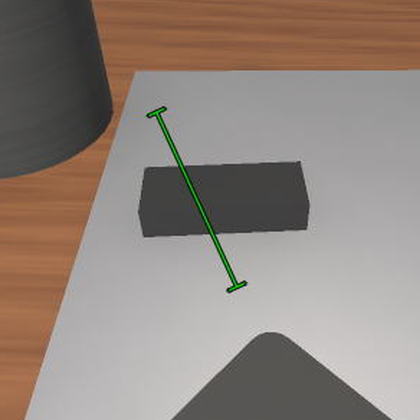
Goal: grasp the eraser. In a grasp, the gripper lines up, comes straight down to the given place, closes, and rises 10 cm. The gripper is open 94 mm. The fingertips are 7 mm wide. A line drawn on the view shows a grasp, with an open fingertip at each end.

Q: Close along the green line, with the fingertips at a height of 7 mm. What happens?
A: It's held firmly, and lifts cleanly.
